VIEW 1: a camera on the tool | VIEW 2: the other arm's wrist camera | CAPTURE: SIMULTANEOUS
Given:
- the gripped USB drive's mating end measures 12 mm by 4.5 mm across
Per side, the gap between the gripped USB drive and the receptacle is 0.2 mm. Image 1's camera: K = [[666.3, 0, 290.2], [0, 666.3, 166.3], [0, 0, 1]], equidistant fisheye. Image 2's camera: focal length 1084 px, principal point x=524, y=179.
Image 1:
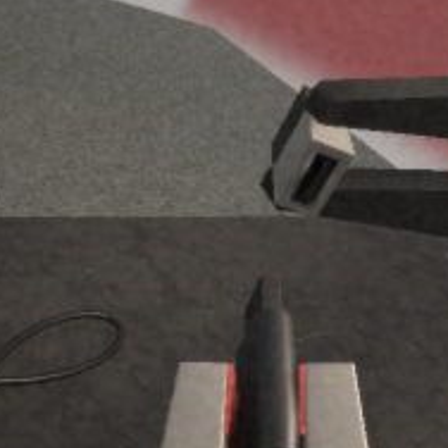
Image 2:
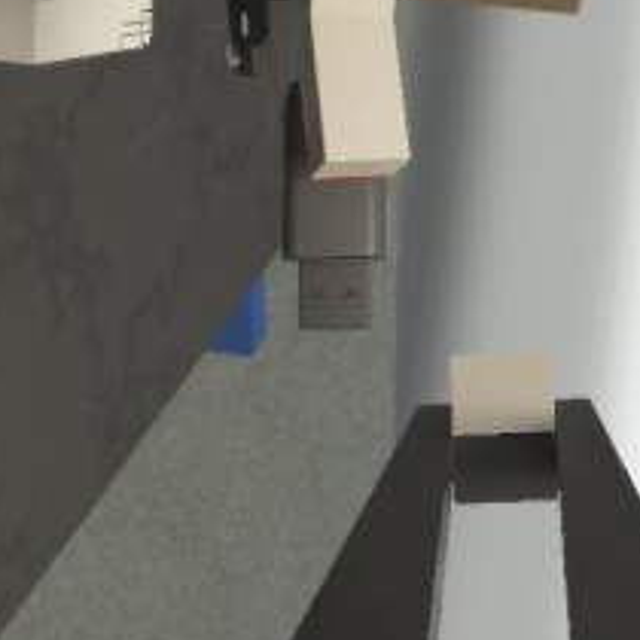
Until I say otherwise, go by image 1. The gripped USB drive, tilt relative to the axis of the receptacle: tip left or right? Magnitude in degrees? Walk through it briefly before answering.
Tip at x=261, y=296
30 mm back along its center line: x=265, y=408
If it were straight, that would be at x=265, y=408
The difference has a component of 0.0 px right
At about 5.43 px/mm, that's 0.0 / 5.43 = 0.0 mm
Its rear end leans asin(0.0 / 30) = 0° that way
Answer: 0 degrees
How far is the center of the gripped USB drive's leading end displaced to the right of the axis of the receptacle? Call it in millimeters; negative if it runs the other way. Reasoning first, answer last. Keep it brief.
Tip at x=261, y=296, receptacle at x=314, y=180
Gap along the axis ≈ 5.6 mm
Pushed straight in, it lands at x=261, y=279
Its miss has a component of 61.0 px left
Scale that way ≈ 4.75 px/mm
Offset = 61.0 / 4.75 = 12.8 mm
Answer: -12.8
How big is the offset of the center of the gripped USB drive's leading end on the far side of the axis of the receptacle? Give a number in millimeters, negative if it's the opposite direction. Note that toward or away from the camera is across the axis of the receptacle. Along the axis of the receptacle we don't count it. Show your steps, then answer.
Image 1: tip at x=261, y=296, receptacle at x=314, y=180
Image 2: tip at x=335, y=329, receptacle at x=502, y=355
Let g be the gap along the axis, d the offset away from image 1's camera, and s the offset to the right in image 1
s ≈ -12.8 mm
In image 1 it looks 23.2 mm out along the axis: 0.57 g + 0.82 d + 0.07 s = 23.2
In image 2 it looks 5.6 mm out along the axis: 1.0 g + 0.04 d + 0.07 s = 5.6
Solving: g = 5.5 mm, d = 25.6 mm
Answer: 25.6
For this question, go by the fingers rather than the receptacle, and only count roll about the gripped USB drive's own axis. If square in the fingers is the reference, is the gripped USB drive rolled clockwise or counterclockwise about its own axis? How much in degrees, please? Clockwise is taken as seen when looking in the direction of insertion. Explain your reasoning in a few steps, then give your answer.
Across its tip, its midline runs from x=251, y=294 to x=271, y=298
Square in the fingers, that would run from x=251, y=296 to x=272, y=296
So it's rolled about 20° clockwise
Answer: clockwise, 20 degrees
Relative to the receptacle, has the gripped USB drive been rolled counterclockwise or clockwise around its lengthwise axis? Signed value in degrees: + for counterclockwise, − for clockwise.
6
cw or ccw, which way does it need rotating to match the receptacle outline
cw
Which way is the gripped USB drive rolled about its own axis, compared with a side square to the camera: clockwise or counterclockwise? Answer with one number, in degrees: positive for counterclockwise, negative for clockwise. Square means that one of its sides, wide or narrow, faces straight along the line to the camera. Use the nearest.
-20
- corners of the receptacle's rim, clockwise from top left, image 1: x=317, y=152, x=339, y=160, x=310, y=207, x=289, y=199
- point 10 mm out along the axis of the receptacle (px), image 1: x=318, y=210
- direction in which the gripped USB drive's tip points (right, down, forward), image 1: [-0.06, -0.55, 0.84]
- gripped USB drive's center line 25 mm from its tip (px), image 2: x=335, y=187
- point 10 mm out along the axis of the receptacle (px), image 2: x=500, y=297
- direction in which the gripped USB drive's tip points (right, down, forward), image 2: [0.04, 0.97, -0.23]
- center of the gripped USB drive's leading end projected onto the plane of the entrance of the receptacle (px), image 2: x=335, y=362
